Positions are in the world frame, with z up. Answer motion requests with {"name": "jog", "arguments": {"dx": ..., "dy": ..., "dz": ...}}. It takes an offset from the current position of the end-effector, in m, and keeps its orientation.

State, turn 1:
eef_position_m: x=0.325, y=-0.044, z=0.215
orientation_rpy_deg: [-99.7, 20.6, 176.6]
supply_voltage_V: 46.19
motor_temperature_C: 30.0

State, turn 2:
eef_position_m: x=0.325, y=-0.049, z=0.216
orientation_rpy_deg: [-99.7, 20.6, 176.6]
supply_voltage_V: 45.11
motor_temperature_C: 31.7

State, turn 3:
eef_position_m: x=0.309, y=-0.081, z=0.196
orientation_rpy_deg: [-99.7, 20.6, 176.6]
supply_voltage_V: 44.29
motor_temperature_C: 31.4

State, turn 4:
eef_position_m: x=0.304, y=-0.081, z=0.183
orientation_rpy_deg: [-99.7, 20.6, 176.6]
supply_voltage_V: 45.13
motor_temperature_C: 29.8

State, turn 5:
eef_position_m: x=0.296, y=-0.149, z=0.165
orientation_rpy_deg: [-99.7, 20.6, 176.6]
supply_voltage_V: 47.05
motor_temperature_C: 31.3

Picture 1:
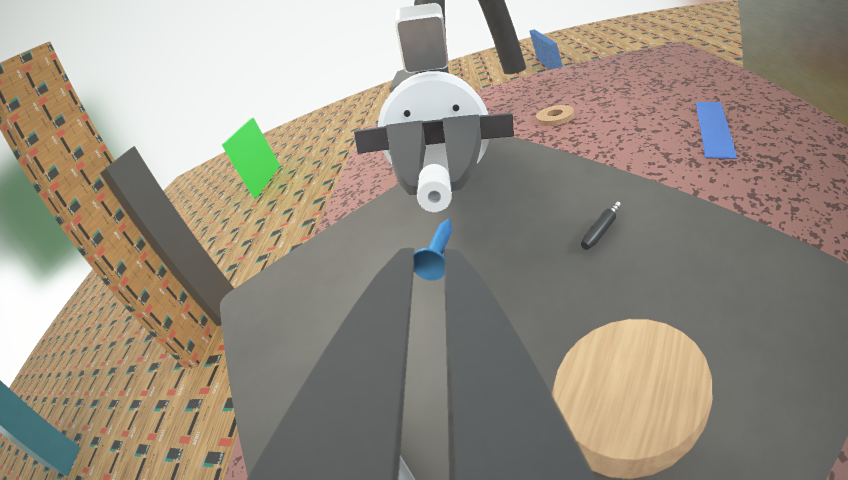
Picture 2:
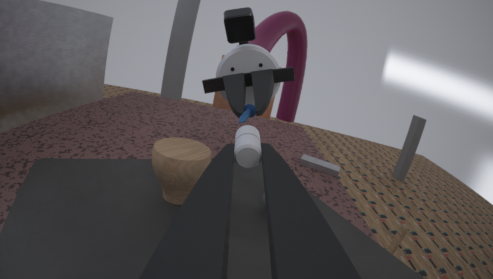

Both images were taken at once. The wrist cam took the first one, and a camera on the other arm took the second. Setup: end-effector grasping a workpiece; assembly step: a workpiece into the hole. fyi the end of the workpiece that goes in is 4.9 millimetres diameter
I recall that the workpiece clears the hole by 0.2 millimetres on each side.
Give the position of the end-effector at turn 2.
x=0.325, y=-0.049, z=0.216
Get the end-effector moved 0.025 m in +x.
{"name": "jog", "arguments": {"dx": 0.025, "dy": 0.000, "dz": 0.000}}
